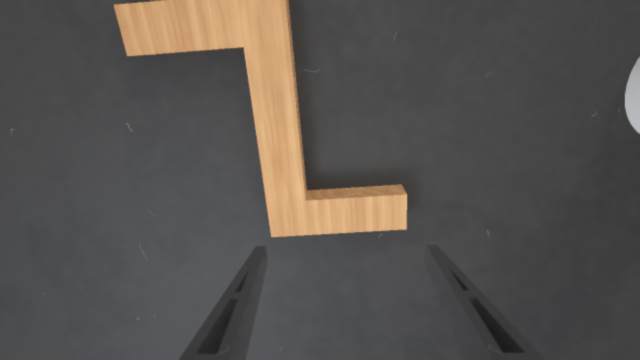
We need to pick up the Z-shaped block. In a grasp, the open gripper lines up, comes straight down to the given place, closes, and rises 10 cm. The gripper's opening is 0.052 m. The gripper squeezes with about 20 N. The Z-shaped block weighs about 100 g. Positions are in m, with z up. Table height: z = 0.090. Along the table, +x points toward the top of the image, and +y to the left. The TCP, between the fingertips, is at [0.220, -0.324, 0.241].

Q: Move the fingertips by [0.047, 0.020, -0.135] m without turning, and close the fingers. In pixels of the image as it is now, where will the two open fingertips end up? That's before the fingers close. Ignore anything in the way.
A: [264, 74] and [344, 73]

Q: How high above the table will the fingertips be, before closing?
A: 0.016 m

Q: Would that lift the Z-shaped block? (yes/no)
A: no

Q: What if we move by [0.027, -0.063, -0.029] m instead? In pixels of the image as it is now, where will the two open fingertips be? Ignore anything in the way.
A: [440, 150] and [579, 149]

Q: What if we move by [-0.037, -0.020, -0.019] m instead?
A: [326, 303] and [449, 302]
